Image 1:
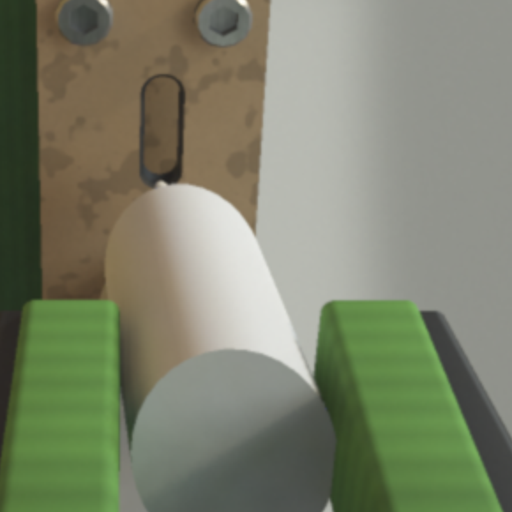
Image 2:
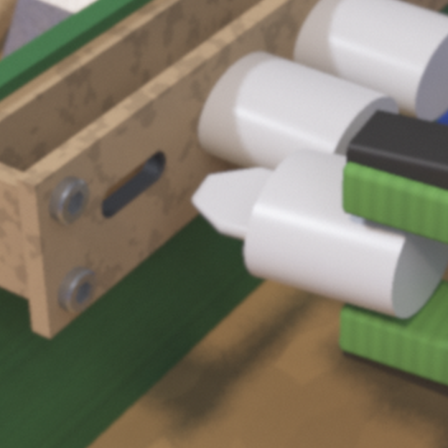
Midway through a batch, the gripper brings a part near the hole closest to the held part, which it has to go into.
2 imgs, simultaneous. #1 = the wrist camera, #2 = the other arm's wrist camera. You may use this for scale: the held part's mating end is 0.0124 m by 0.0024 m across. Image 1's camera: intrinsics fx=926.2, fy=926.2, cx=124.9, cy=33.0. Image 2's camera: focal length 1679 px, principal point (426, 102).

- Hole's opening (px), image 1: (161, 133)
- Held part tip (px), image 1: (164, 201)
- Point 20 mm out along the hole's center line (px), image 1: (169, 217)
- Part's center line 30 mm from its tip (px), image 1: (216, 390)
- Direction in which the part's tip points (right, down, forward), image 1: [-0.10, -0.35, 0.93]
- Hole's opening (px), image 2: (134, 184)
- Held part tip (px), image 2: (201, 189)
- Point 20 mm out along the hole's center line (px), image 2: (246, 229)
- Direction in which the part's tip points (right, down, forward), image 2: [-0.88, -0.20, 0.42]
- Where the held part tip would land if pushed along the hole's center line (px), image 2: (152, 169)
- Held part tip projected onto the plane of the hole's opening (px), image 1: (161, 165)
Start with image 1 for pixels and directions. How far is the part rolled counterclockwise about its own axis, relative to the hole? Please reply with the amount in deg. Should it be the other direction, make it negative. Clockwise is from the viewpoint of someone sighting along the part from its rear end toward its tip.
15.2
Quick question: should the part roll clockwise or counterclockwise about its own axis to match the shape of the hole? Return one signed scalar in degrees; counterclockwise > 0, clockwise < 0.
-15.2
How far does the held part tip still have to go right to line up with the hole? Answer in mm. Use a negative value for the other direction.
0.4
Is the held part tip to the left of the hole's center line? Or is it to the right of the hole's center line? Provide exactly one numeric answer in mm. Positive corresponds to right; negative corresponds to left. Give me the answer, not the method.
-0.4
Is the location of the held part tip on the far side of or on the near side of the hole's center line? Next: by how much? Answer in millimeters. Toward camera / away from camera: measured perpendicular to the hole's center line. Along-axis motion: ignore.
Far side, 4.3 mm
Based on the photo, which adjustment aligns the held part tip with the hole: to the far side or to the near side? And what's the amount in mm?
Near side, 4.3 mm
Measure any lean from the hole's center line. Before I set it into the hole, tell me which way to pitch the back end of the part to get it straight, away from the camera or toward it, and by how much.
Toward the camera by 2.7°
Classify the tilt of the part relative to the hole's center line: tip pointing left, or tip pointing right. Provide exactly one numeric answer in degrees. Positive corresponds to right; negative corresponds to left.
-5.7
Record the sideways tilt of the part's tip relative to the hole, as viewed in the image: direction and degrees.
Left, 5.7°
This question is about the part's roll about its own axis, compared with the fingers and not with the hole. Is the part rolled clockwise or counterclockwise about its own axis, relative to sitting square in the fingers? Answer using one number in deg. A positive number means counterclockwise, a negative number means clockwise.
14.4
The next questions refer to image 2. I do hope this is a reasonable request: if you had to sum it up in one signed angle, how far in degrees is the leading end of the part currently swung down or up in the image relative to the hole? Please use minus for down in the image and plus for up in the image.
-5.7°
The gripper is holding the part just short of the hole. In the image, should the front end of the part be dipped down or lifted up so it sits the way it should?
up
